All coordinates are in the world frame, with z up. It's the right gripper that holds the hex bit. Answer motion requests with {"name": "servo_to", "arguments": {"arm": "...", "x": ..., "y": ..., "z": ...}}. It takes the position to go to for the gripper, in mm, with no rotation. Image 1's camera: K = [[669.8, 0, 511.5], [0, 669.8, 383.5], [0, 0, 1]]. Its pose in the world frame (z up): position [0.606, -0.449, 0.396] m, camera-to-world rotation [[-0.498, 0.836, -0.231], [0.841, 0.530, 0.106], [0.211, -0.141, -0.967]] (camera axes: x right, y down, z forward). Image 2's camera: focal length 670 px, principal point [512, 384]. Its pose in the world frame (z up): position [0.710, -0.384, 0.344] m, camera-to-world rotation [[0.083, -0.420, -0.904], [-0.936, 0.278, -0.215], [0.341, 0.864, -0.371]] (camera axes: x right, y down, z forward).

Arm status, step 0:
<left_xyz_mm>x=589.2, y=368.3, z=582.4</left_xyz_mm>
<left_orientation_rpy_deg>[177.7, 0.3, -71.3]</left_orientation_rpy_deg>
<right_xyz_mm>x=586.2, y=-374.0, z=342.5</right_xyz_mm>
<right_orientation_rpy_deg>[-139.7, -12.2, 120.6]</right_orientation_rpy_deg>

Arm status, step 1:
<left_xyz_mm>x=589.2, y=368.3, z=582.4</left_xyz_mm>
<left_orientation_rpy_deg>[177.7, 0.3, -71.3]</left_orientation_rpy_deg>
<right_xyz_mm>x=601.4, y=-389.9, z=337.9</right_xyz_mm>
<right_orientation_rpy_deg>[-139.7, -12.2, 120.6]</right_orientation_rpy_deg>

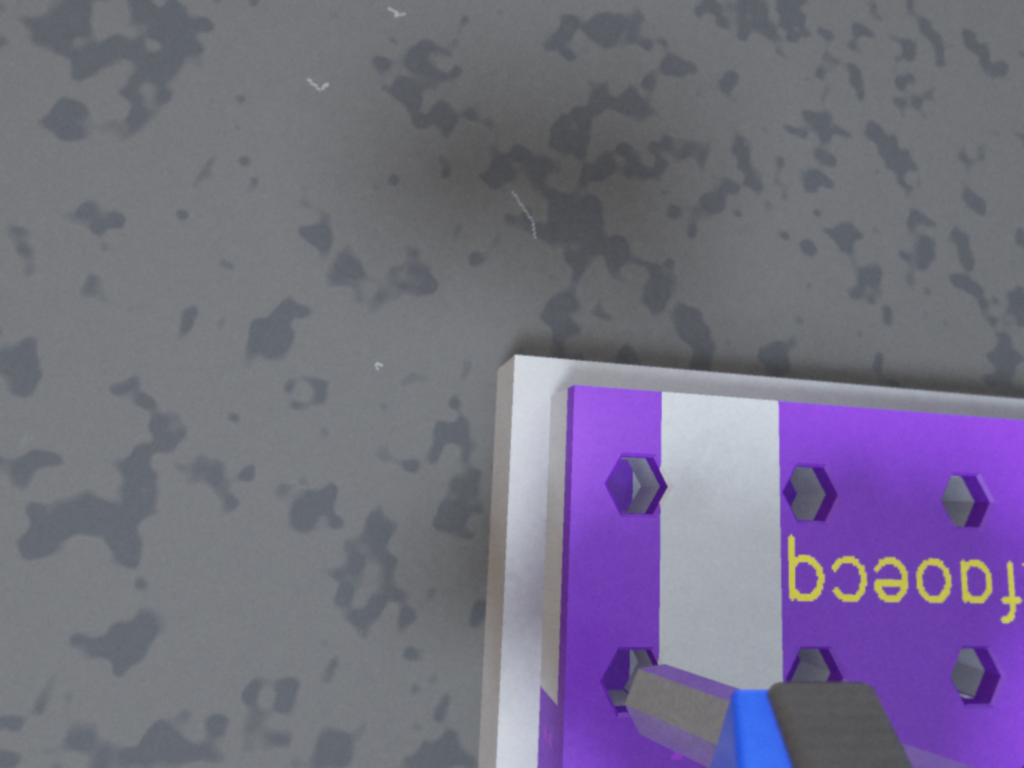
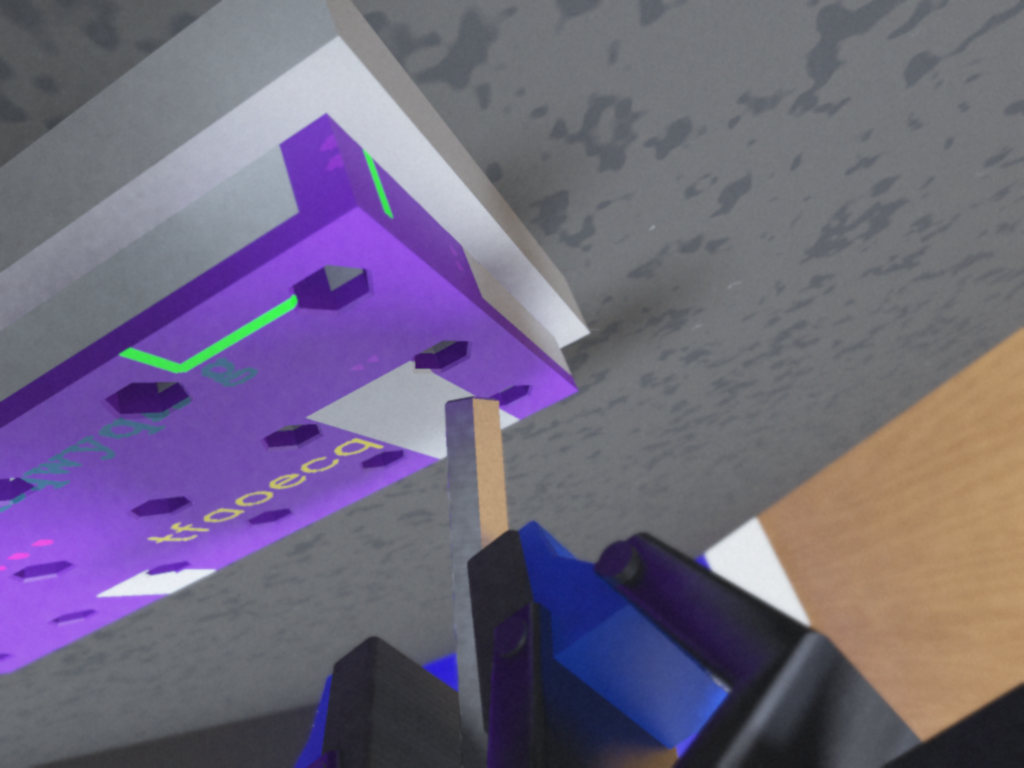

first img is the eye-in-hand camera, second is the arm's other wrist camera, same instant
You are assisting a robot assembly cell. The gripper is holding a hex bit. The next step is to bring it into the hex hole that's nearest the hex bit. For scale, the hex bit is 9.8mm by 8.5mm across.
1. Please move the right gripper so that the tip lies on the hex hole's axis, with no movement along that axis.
{"name": "servo_to", "arguments": {"arm": "right", "x": 601.0, "y": -388.0, "z": 337.9}}
